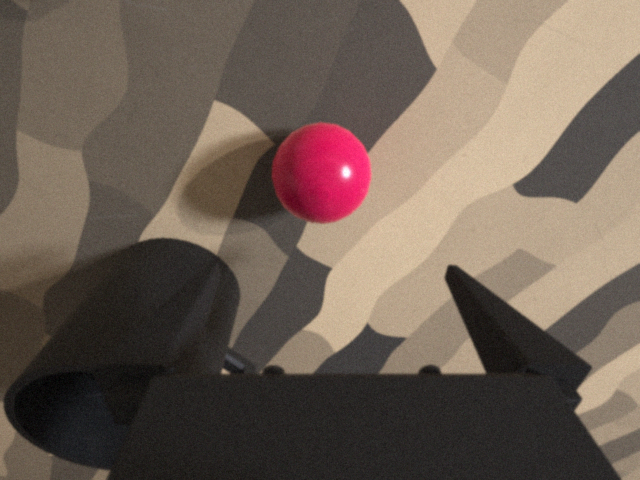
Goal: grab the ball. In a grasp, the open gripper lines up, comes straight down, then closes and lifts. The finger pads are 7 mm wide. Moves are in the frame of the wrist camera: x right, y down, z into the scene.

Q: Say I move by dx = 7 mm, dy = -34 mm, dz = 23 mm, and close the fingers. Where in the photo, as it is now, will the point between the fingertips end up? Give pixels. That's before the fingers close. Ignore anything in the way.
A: [348, 188]

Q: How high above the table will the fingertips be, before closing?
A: 24 mm

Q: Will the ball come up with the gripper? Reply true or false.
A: true

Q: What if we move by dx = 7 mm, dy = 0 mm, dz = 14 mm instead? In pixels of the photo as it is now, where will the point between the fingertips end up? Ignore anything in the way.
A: [350, 267]

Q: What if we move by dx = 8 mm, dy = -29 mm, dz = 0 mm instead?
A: [354, 192]
